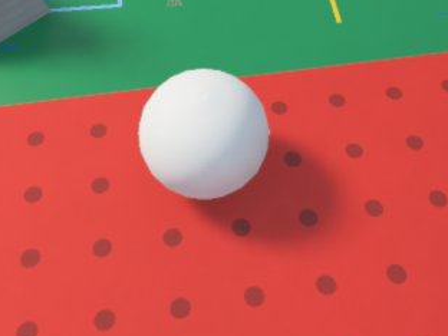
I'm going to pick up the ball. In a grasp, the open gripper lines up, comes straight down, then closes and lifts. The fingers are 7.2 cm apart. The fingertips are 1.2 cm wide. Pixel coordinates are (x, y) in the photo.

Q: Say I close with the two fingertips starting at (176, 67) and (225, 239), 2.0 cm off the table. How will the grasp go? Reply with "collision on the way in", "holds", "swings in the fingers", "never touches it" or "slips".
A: holds
